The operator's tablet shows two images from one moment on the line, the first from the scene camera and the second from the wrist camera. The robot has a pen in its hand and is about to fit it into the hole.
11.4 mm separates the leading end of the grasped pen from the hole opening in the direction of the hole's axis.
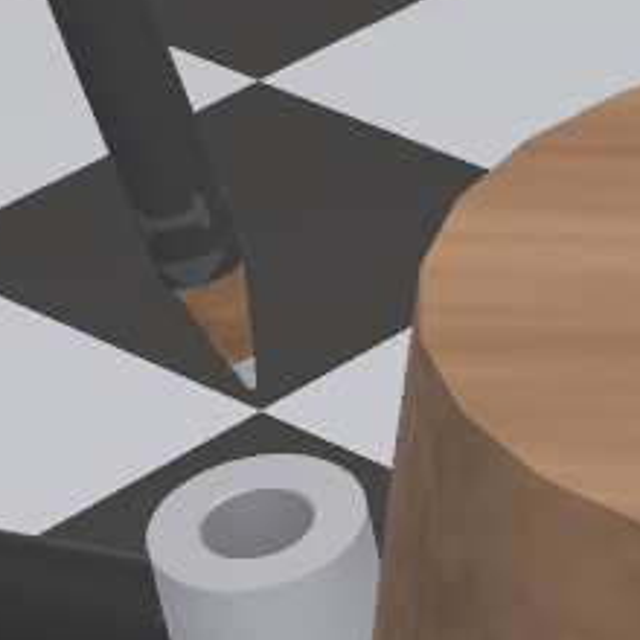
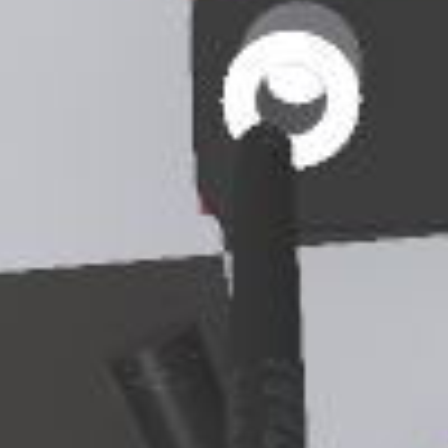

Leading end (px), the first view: (252, 386)
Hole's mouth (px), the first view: (256, 521)
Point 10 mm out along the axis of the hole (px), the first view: (233, 423)
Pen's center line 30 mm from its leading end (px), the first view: (123, 62)
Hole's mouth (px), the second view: (291, 100)
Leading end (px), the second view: (263, 121)
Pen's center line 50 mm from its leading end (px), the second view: (264, 276)
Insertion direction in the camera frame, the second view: [0.05, -0.26, 0.96]
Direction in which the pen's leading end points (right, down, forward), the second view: [0.00, -0.43, 0.90]
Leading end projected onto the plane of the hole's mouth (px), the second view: (267, 107)
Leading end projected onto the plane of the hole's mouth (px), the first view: (278, 498)
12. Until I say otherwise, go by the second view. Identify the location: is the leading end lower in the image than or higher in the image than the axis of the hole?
Lower
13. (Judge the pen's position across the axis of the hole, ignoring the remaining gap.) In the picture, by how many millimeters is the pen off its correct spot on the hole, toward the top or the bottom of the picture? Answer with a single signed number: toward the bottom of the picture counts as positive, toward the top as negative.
+1.0 mm
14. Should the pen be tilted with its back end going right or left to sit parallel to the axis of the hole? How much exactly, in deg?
Left, 2.9 degrees
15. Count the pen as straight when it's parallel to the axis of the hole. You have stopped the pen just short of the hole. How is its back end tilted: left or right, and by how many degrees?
Right, 2.9°
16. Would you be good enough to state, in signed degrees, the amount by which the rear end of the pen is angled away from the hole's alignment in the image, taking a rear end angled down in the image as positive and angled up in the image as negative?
+10.1°
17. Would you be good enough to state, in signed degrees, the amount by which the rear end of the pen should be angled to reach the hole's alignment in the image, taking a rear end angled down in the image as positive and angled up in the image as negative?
-10.1°
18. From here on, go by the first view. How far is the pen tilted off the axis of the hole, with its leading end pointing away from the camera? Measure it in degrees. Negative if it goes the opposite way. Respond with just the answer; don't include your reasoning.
-7.2
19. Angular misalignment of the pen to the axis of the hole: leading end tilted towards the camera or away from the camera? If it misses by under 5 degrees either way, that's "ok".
Towards
